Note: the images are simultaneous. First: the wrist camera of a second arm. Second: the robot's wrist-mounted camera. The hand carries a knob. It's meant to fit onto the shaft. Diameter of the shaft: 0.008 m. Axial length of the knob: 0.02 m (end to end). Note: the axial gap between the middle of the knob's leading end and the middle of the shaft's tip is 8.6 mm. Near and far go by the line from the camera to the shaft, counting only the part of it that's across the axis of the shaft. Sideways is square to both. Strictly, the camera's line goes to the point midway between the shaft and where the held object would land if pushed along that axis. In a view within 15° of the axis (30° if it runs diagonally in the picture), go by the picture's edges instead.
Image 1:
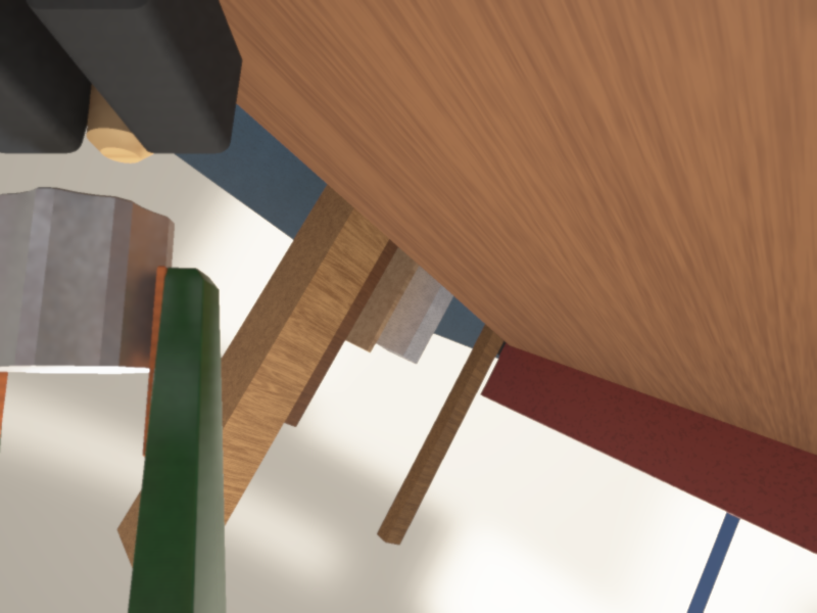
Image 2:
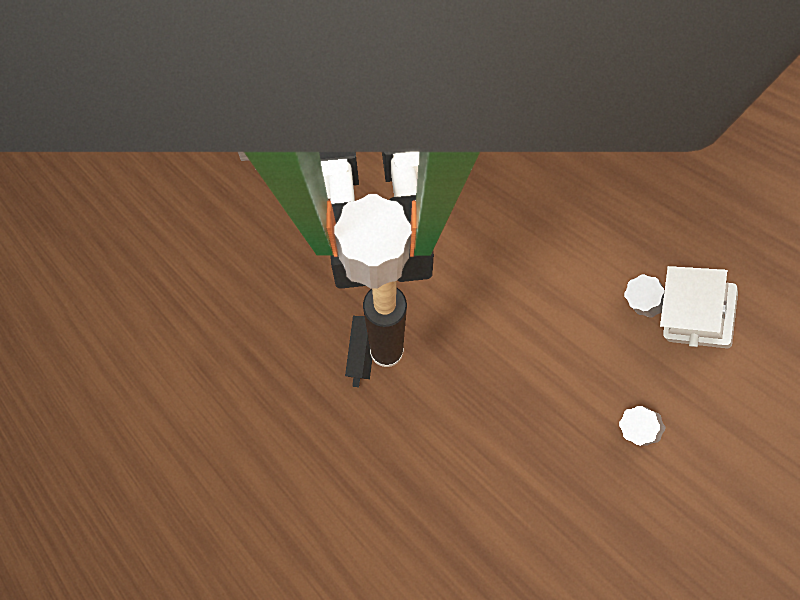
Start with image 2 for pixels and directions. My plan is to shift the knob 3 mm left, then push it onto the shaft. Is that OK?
Not yet. That move goes the wrong way. Shift the knob 3 mm right. Then guide it straight on.
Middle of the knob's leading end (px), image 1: [93, 217]
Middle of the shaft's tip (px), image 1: [120, 155]
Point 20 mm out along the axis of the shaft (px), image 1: [106, 304]
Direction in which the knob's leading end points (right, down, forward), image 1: [-0.02, -0.98, 0.17]
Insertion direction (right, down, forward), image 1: [0.00, -0.99, 0.15]
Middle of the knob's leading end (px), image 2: [373, 255]
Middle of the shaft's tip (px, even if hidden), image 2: [383, 265]
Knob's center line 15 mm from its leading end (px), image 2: [373, 236]
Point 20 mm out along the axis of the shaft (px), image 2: [382, 242]
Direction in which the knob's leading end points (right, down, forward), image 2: [-0.01, 0.27, 0.96]
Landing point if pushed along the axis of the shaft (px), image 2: [374, 264]
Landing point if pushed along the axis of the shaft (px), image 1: [100, 154]
